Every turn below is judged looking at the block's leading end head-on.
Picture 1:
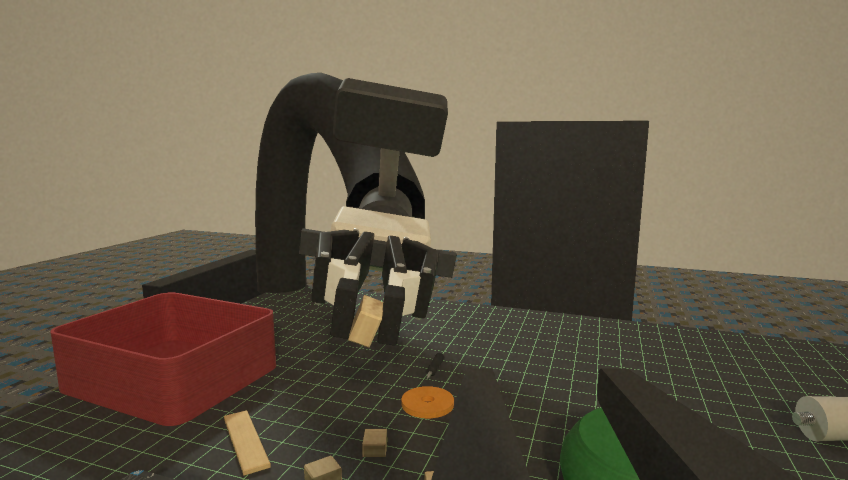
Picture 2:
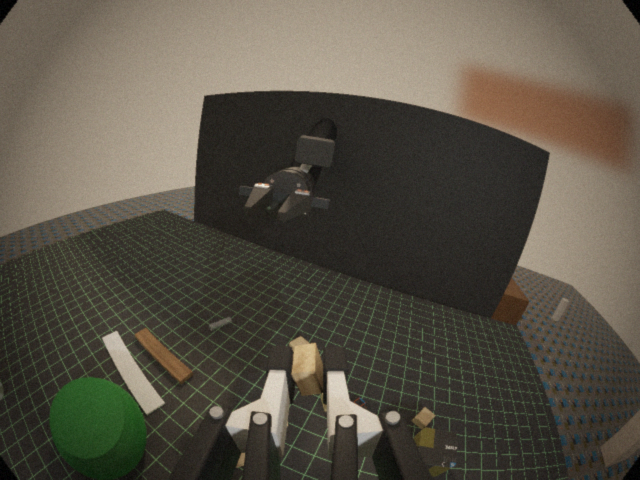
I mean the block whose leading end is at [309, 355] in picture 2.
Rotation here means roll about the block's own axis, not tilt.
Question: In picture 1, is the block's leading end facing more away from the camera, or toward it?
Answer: Toward

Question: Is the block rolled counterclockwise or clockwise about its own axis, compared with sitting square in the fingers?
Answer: Clockwise
